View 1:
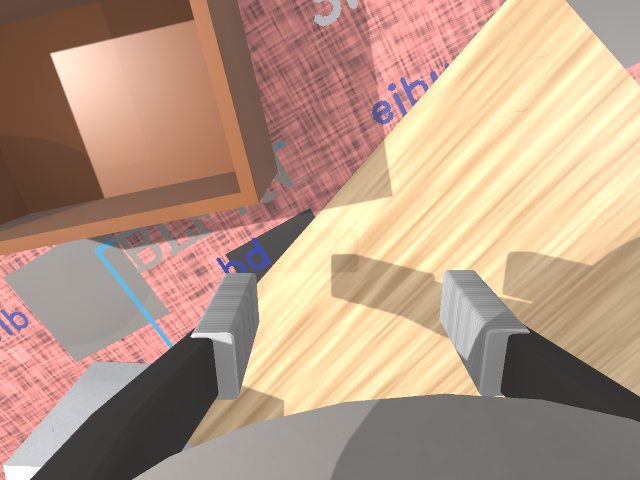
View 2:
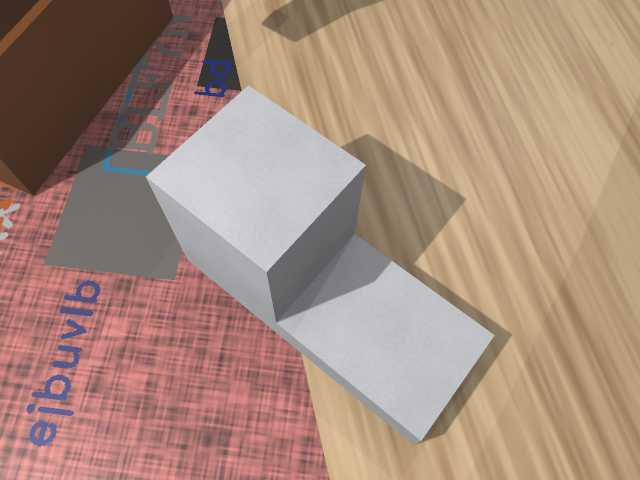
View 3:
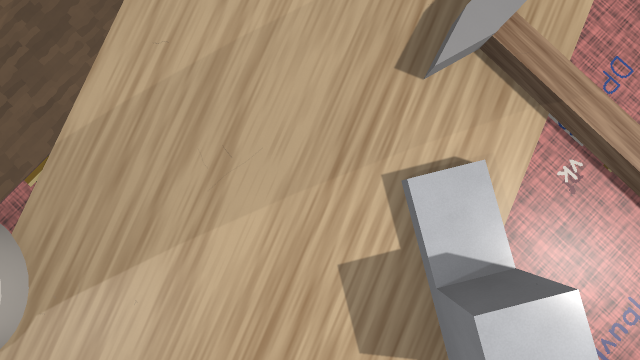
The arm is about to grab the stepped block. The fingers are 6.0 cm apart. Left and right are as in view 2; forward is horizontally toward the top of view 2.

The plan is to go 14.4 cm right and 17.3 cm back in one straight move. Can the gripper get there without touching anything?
Yes
